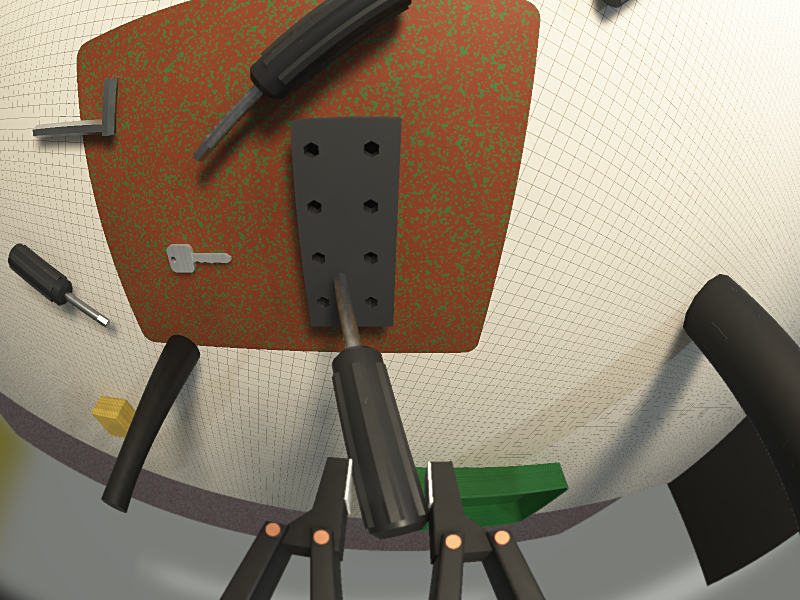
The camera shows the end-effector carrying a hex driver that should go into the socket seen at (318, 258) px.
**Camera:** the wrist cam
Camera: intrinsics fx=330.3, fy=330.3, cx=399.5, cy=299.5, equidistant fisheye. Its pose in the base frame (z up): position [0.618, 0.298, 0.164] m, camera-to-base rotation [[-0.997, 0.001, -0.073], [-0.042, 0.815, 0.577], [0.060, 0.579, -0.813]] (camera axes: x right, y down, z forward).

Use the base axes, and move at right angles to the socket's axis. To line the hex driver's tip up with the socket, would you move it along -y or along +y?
-y
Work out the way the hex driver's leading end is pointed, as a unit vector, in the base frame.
[0.22, -0.25, -0.94]
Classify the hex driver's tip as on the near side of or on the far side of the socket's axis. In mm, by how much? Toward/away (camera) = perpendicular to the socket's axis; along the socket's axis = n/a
6 mm to the far side
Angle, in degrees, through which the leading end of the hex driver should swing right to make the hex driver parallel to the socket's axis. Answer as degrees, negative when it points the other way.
16
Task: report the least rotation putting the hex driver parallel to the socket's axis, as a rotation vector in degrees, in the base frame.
[15, 13, 0]
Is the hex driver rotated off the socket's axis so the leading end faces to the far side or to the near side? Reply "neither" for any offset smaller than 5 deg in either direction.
near side
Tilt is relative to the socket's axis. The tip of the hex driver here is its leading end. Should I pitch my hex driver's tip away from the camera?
Yes.
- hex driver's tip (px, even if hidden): [339, 277]
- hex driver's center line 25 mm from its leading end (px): [346, 314]
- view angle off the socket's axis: 30 deg
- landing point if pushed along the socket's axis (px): [339, 274]
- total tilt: 19 deg
